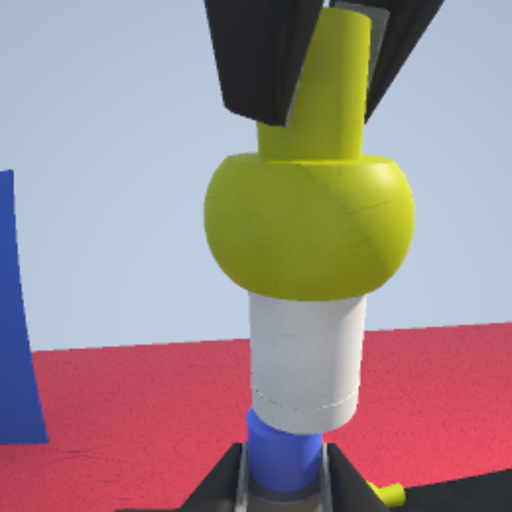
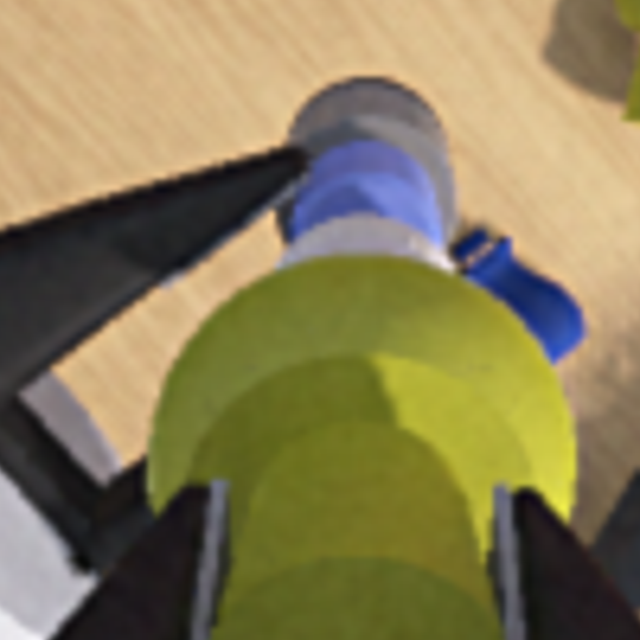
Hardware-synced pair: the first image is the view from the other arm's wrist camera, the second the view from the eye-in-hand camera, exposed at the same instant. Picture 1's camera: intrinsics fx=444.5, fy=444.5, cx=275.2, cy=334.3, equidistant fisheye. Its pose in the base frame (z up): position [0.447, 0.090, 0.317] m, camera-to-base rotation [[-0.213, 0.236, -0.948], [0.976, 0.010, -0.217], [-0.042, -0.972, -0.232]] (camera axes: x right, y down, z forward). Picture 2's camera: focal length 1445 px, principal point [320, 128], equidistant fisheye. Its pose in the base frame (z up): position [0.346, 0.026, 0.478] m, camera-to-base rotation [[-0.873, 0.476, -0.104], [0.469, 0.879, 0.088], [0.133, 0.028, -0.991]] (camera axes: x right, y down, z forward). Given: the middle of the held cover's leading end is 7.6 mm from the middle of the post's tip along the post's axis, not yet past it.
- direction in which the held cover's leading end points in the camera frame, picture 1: [0.01, 0.89, 0.46]
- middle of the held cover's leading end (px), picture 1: [304, 401]
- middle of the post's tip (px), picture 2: [365, 248]
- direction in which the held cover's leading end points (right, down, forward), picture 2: [0.03, -0.21, 0.98]
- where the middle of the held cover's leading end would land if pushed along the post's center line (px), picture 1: [303, 422]
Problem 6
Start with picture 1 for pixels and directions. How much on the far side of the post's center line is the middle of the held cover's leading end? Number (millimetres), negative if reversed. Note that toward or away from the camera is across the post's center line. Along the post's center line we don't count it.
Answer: -4.5
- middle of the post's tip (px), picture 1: [284, 412]
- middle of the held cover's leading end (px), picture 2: [363, 310]
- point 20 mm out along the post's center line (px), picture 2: [365, 290]
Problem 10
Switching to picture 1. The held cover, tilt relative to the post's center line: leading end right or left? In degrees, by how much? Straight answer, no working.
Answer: 0°
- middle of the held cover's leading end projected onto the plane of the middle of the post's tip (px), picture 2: [364, 293]
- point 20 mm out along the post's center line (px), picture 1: [284, 355]
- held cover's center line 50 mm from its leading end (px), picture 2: [361, 454]
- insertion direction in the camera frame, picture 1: [0.01, 0.89, 0.46]
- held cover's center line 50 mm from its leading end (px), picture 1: [308, 225]
